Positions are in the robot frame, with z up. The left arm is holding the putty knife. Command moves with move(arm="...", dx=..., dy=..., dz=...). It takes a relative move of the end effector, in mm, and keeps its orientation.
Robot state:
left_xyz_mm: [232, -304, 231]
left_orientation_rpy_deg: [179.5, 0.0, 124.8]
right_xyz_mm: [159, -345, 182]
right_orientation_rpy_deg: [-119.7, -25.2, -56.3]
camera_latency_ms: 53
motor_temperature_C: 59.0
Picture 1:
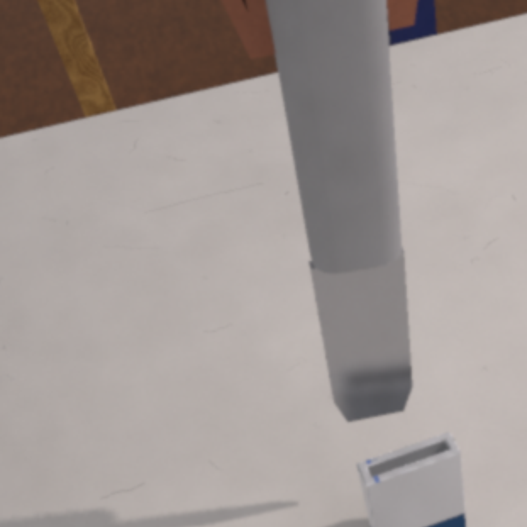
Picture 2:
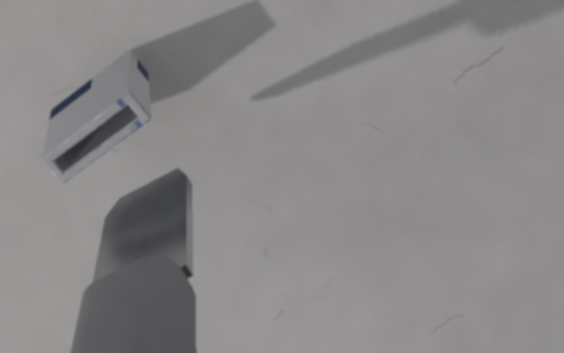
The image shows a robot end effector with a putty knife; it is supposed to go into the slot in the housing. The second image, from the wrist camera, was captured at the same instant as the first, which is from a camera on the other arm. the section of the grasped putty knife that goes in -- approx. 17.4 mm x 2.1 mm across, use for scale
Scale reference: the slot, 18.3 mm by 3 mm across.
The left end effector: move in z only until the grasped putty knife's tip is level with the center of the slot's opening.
move(arm="left", dx=0, dy=0, dz=-2)

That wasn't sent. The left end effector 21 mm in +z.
move(arm="left", dx=0, dy=0, dz=21)
